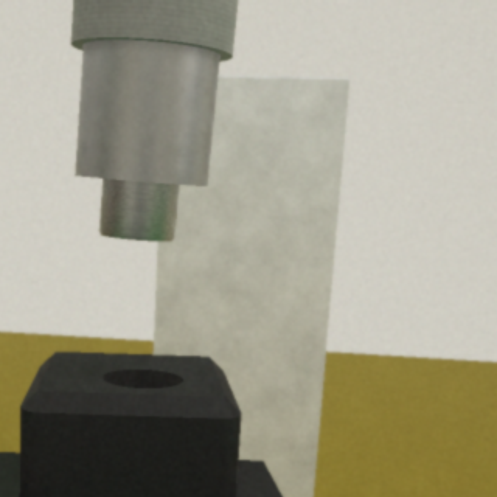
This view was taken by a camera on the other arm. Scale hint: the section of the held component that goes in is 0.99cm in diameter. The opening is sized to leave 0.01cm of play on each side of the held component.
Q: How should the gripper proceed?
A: Tilt the held component's back end 3° left, pivoting on its tip. Move the held component 1.4 mm right and 7.5 mm toward the camera. Then guide it straight in.
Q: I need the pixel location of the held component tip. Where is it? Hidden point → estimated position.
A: (136, 237)
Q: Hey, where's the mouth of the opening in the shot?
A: (142, 378)
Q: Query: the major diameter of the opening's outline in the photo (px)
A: 81 px
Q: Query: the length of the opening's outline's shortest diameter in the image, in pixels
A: 19 px
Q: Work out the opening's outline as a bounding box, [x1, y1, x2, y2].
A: [102, 369, 183, 388]
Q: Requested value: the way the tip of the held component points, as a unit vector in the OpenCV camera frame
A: [-0.08, 0.97, 0.22]
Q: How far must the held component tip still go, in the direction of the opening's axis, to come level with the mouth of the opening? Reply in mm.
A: 16.9 mm
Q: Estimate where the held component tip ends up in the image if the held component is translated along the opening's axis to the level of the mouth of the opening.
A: (132, 365)
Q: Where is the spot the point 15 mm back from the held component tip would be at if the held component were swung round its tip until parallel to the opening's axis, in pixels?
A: (140, 117)
